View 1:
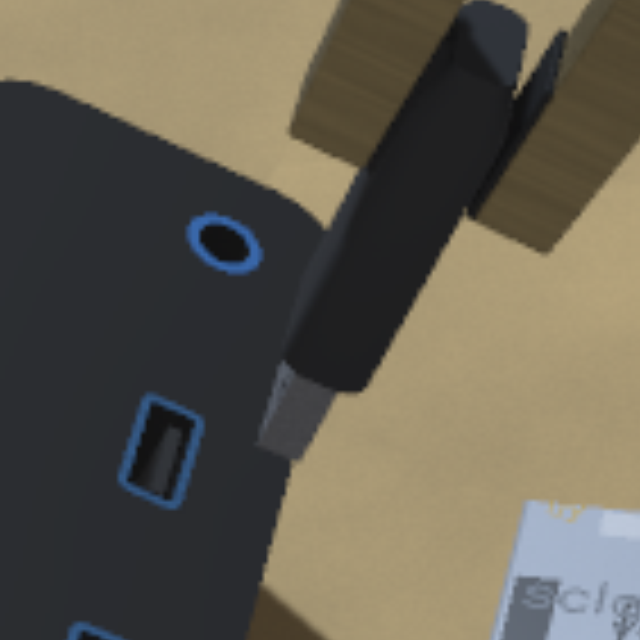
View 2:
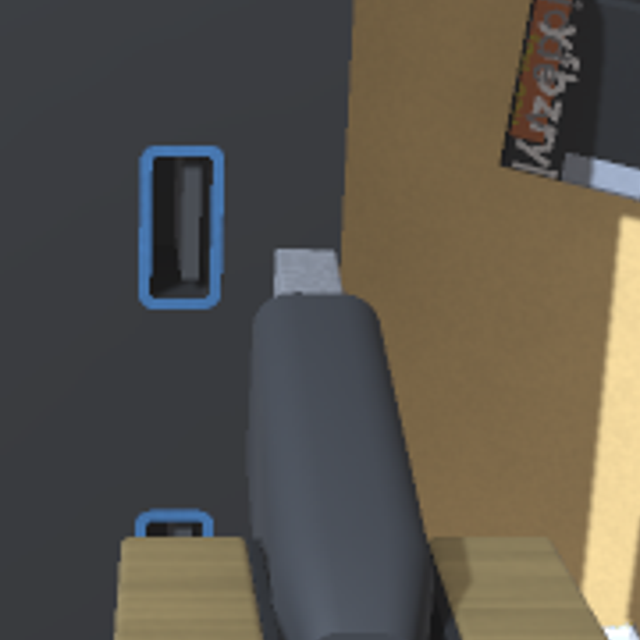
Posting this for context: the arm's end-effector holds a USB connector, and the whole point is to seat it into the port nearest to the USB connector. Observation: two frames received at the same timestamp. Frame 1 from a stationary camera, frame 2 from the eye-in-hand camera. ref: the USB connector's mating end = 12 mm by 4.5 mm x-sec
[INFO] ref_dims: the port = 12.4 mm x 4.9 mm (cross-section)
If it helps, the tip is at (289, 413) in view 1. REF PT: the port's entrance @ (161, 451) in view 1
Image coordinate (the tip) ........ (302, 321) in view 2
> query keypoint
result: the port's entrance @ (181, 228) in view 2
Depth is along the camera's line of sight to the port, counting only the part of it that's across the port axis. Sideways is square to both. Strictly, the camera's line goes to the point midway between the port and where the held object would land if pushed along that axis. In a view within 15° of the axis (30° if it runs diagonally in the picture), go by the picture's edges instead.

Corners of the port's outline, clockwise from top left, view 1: (151, 400), (196, 420), (171, 503), (126, 483)
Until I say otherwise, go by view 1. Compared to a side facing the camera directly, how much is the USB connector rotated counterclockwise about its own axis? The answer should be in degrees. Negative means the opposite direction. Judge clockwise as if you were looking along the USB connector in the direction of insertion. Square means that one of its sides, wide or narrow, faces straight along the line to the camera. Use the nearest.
9
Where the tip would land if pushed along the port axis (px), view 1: (234, 502)
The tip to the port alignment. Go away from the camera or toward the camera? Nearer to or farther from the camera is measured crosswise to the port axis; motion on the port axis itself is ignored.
Away
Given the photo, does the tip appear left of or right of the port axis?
Right
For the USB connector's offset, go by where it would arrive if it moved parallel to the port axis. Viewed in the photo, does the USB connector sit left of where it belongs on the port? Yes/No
No
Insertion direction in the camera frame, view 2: [0.00, -0.38, 0.93]
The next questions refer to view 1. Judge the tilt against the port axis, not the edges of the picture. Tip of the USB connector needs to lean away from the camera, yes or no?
No
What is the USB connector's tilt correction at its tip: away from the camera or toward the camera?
The tip needs 2° toward the camera.
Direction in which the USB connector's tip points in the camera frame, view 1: [-0.35, 0.65, 0.67]
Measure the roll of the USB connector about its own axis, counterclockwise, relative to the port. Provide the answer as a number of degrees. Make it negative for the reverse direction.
0
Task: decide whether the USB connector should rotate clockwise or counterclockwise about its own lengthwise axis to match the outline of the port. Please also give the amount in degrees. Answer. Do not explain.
0 degrees
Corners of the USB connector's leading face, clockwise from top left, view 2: (275, 247), (336, 248), (327, 392), (268, 391)
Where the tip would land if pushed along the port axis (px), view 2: (283, 255)
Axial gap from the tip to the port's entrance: 14 mm
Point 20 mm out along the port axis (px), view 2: (198, 325)
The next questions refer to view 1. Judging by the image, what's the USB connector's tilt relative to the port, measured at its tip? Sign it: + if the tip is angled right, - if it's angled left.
3°
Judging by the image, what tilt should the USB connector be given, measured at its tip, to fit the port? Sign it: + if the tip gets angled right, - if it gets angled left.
-3°
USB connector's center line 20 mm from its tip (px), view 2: (319, 445)
